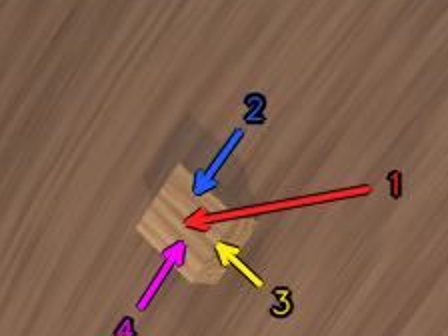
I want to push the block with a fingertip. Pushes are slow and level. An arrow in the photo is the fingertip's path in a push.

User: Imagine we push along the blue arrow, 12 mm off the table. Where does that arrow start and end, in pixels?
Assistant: From (239, 132) to (197, 190)

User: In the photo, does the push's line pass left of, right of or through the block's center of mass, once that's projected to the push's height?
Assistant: Left of it

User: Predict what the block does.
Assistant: It slides, and turns counterclockwise by about 25° (seen from above).
